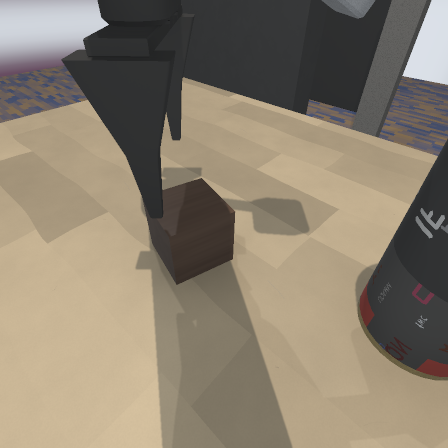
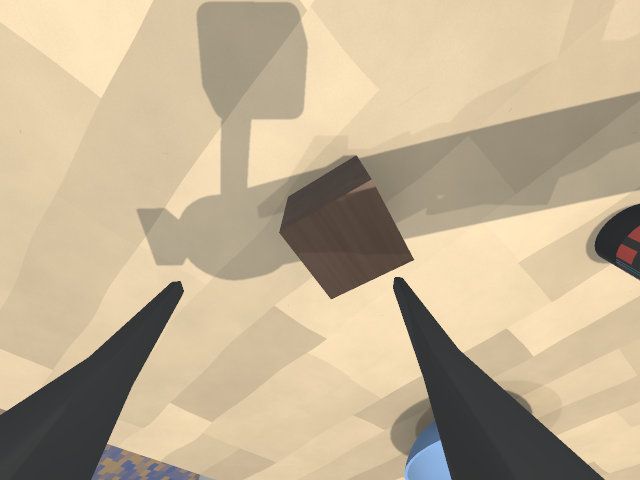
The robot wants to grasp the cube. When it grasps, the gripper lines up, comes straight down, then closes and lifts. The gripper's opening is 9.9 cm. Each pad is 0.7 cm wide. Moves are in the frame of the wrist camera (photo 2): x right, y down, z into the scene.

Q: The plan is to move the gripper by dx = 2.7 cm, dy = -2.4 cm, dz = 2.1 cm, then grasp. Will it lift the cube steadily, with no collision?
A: Yes

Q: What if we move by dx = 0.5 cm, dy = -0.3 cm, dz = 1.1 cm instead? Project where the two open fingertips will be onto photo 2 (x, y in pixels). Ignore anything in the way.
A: (202, 275) and (397, 272)

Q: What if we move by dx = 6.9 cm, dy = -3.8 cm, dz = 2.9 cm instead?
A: (328, 211) and (500, 208)

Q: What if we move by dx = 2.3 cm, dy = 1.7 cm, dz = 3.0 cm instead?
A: (248, 307) and (418, 303)

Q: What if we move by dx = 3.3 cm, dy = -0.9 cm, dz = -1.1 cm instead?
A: (246, 270) and (476, 266)

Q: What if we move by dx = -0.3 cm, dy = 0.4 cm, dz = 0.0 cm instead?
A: (175, 294) and (386, 290)

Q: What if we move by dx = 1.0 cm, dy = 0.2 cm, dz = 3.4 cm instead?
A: (227, 280) and (394, 276)

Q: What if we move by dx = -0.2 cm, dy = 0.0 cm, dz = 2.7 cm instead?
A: (202, 278) and (376, 275)
